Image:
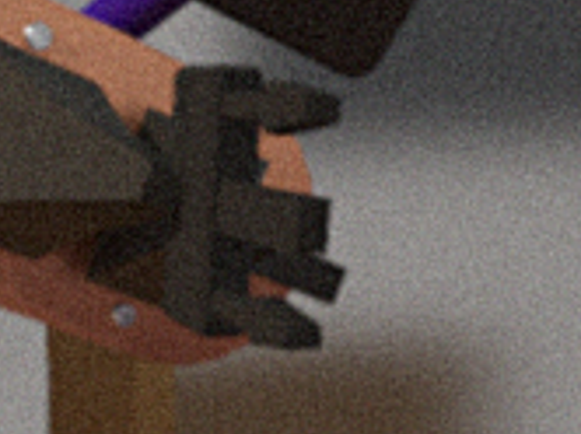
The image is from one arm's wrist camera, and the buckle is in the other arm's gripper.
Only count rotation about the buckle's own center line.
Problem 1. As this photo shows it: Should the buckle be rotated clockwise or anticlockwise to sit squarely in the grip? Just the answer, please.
Clockwise
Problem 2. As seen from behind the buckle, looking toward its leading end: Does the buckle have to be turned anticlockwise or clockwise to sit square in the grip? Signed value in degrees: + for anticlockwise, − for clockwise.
20
